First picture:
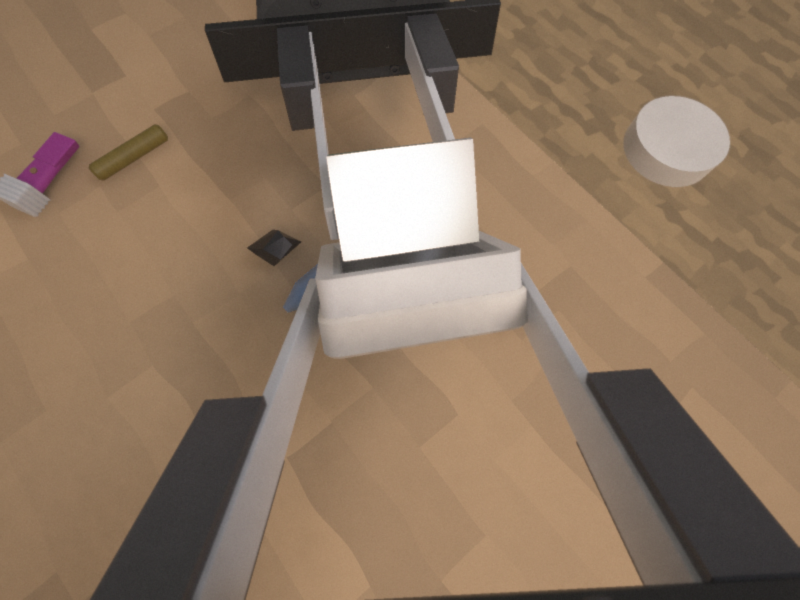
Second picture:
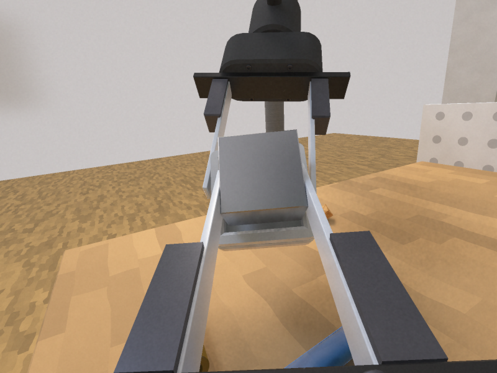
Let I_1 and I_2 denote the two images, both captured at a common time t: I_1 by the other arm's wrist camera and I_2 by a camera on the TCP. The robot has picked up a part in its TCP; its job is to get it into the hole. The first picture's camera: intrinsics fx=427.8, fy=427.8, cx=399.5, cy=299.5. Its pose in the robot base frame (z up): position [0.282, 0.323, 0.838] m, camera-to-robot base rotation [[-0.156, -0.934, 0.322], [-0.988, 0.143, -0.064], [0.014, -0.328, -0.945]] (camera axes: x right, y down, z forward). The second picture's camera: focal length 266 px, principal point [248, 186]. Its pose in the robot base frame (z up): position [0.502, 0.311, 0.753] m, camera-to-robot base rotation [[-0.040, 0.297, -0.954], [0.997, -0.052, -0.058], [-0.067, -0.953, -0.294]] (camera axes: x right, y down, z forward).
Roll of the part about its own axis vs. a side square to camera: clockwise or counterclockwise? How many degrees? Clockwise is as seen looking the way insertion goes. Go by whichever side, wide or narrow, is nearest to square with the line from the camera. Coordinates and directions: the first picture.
counterclockwise, 7 degrees

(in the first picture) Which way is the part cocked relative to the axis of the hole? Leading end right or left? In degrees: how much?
0 degrees

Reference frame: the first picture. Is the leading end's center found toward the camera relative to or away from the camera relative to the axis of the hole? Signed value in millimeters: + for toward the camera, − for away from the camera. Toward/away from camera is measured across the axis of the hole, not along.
0.3

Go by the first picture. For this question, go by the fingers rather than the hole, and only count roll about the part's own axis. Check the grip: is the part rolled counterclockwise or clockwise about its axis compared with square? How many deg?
counterclockwise, 1 degree
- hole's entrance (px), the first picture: [405, 247]
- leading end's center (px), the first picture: [402, 241]
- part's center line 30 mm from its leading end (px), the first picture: [391, 151]
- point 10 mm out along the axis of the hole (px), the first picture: [402, 218]
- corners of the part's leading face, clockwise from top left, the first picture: [342, 240], [445, 226], [477, 242], [345, 262]
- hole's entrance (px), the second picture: [260, 190]
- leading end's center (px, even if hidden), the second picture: [261, 189]
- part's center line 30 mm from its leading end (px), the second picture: [260, 169]
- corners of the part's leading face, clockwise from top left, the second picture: [227, 161], [291, 155], [300, 219], [230, 225]
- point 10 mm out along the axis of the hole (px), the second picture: [259, 185]
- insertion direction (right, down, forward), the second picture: [0.07, 0.33, 0.94]
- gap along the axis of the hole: 2.1 mm
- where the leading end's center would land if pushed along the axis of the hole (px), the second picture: [261, 190]
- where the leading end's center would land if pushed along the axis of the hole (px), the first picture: [403, 247]
